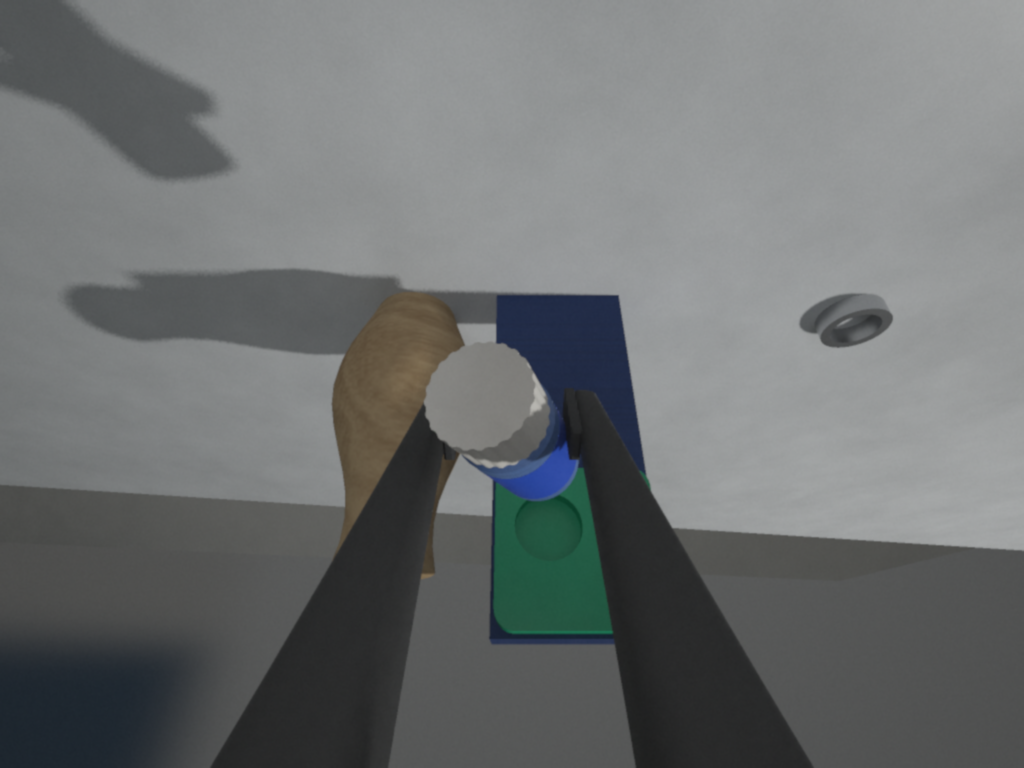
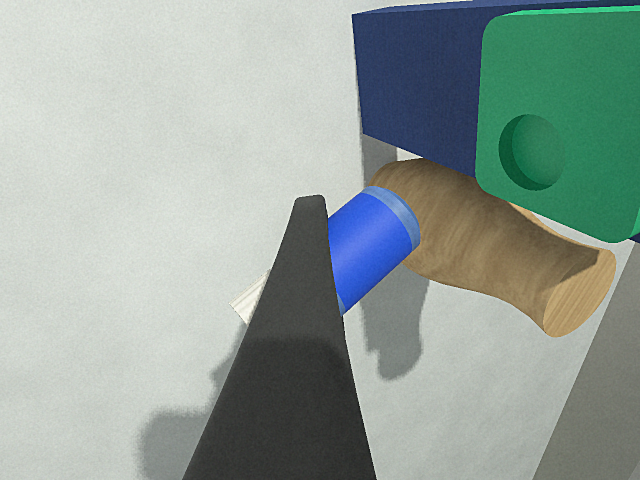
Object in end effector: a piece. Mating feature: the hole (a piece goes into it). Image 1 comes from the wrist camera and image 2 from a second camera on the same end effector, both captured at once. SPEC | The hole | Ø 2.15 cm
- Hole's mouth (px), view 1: [548, 525]
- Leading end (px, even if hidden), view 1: [539, 461]
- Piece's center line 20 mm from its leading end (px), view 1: [518, 438]
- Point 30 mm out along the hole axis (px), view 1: [555, 493]
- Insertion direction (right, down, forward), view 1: [0.00, 0.53, 0.85]
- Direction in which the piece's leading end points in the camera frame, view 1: [0.26, 0.38, 0.89]
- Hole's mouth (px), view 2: [529, 153]
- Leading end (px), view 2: [395, 213]
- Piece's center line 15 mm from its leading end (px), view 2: [354, 249]
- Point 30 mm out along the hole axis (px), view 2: [443, 186]
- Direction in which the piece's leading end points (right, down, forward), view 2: [0.74, -0.61, 0.27]
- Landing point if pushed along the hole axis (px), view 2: [515, 166]
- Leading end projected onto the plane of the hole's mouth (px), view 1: [532, 513]

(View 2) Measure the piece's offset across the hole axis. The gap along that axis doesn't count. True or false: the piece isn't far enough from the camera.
False

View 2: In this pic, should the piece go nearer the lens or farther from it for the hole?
Nearer

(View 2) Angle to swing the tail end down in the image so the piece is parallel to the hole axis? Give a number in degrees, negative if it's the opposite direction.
-18

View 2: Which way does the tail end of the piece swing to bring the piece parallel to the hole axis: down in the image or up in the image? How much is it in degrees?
18° up

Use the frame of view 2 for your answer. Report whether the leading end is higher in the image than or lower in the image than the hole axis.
Lower

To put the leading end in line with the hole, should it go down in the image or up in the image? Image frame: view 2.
Up

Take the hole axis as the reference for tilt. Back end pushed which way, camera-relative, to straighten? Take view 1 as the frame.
Away from the camera.
